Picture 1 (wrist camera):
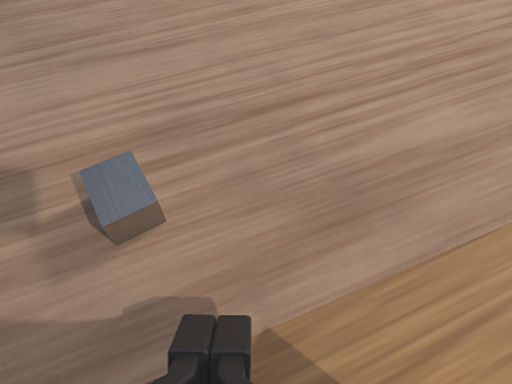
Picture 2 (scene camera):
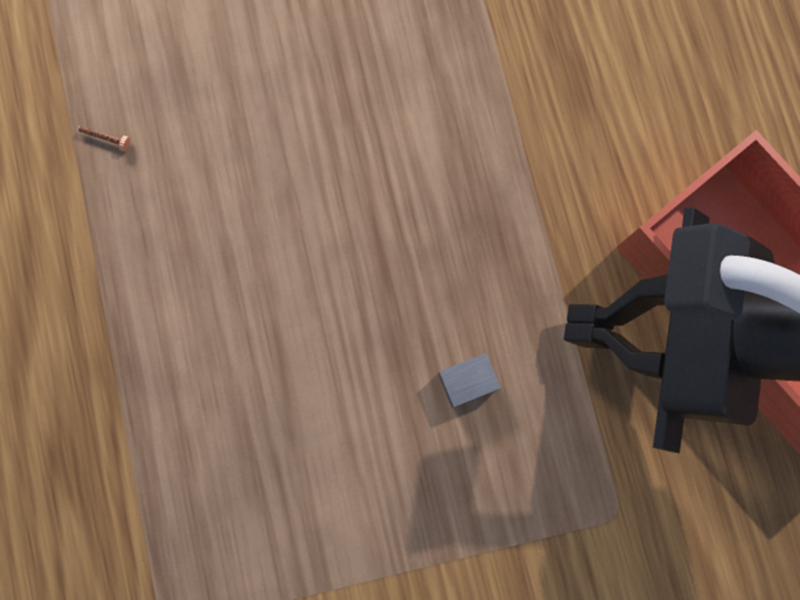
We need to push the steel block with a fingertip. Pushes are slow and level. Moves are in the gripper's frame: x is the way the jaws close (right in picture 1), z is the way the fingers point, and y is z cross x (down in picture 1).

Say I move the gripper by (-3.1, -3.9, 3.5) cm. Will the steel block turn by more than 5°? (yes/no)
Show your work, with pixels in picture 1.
The push goes from (216, 345) to (149, 204).
In picture 1, it goes mostly up.
The center of mass is at (123, 197). Projected to the push's height, it's at (121, 192).
The push's line passes right of the center of mass.
Pushing up, right of the center of mass, turns it counterclockwise.
Answer: yes

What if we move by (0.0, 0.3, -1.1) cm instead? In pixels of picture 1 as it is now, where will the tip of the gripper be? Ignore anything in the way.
(212, 375)
